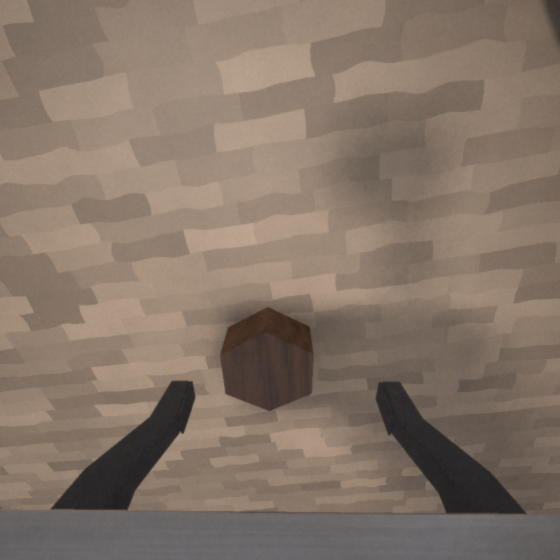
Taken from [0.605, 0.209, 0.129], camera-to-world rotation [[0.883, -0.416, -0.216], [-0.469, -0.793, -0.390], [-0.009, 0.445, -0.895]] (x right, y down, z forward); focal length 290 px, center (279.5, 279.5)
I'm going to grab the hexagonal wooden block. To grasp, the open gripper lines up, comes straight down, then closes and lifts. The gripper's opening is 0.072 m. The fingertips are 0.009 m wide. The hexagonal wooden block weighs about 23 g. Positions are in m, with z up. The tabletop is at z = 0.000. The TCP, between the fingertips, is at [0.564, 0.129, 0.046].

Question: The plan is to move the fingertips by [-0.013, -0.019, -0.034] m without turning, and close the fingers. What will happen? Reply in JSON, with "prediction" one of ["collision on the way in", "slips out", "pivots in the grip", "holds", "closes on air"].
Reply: {"prediction": "holds"}

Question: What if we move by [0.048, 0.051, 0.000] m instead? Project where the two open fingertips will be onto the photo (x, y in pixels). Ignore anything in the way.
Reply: [226, 220] and [474, 220]

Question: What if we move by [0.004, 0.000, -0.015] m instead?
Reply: [211, 358] and [376, 359]

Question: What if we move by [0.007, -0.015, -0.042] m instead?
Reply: [242, 341] and [376, 342]

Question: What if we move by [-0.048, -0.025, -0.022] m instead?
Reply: [159, 418] and [295, 419]
